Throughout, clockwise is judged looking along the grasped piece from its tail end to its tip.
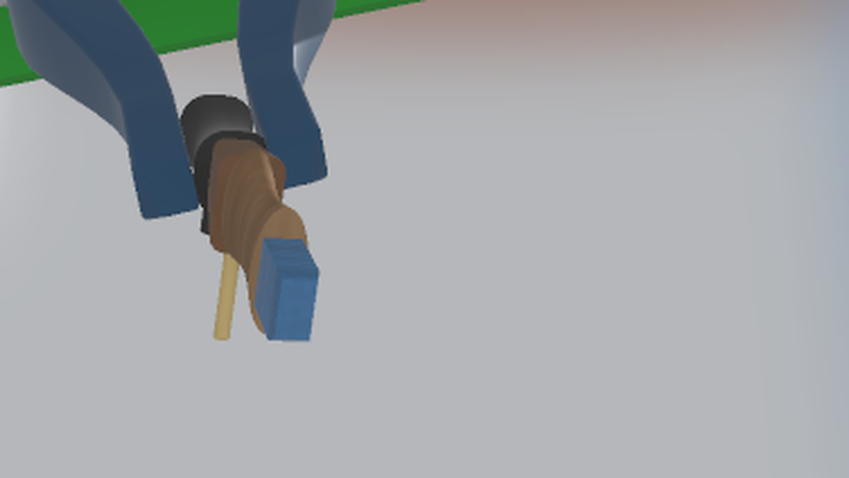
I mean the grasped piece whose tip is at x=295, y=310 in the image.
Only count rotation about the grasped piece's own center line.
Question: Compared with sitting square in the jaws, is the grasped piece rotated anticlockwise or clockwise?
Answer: anticlockwise
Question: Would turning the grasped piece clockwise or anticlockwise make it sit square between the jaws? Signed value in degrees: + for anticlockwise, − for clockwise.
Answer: -18.0
